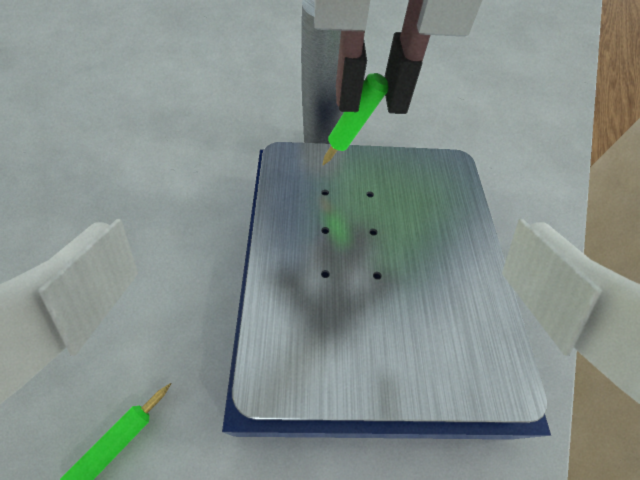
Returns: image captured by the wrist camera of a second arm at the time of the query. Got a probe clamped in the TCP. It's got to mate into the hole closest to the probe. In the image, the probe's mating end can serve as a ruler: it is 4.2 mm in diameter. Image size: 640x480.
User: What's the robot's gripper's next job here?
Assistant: Swing the probe's rear end 22 degrees to the left, pivoting on its tip. Shift the probe 2.8 mm to the right and 8.5 mm nearer to the camera. Then push it straight in.
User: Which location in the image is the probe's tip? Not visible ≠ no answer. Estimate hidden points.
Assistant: [322, 165]
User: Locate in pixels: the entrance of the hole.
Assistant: [325, 192]
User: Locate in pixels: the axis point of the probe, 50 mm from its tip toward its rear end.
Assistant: [370, 93]
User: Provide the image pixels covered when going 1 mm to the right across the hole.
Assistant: 1.7
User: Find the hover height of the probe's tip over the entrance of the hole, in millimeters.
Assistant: 13.1 mm
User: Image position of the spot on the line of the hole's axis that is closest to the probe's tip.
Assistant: [326, 177]
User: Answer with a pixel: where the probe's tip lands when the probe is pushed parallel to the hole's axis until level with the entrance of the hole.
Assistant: [321, 181]
